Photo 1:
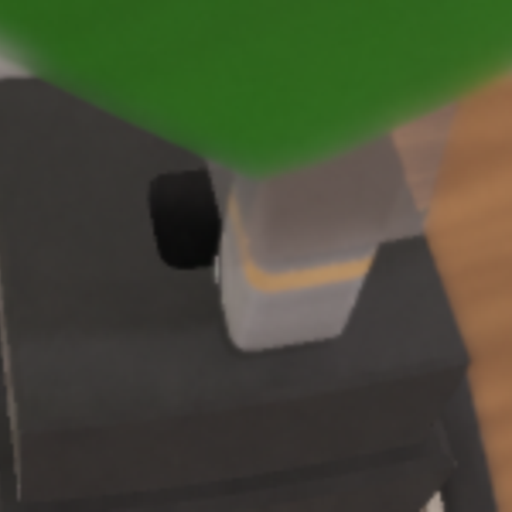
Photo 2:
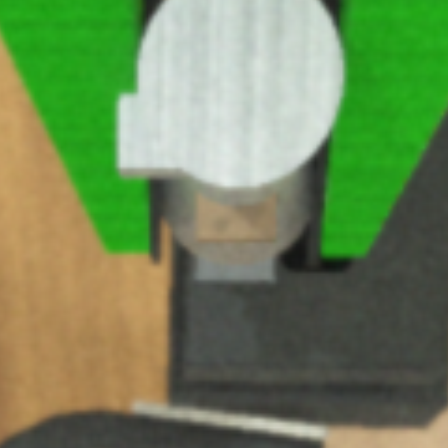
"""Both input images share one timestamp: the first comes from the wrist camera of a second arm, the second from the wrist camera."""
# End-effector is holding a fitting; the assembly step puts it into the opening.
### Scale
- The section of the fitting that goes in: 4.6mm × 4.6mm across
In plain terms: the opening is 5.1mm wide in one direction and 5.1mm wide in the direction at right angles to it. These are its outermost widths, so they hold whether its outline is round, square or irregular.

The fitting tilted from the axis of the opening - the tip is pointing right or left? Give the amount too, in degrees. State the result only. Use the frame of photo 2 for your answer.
0 degrees

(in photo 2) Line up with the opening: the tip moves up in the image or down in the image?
Up

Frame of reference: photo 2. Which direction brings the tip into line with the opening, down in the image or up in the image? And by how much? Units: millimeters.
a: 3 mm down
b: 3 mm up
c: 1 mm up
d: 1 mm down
c

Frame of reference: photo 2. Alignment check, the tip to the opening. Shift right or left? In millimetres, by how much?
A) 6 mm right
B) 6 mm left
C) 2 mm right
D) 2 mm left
A

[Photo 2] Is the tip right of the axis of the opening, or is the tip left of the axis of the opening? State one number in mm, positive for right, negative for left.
-6

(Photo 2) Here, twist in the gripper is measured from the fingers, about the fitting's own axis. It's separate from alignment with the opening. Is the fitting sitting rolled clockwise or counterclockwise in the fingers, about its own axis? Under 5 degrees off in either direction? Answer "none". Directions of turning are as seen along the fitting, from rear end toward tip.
none
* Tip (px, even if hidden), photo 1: (277, 303)
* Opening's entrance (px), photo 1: (210, 216)
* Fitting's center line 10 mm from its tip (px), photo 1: (317, 171)
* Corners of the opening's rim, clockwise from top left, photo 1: (142, 175), (255, 162), (281, 256), (162, 272)
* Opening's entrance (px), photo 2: (317, 234)
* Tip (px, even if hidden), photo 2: (235, 249)
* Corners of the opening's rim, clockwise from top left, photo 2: (282, 197), (355, 197), (353, 272), (279, 271)
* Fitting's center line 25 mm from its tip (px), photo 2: (237, 181)
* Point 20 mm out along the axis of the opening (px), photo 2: (329, 180)
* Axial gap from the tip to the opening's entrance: 2 mm
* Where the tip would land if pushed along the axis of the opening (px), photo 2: (235, 253)
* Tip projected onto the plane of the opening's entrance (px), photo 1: (270, 323)
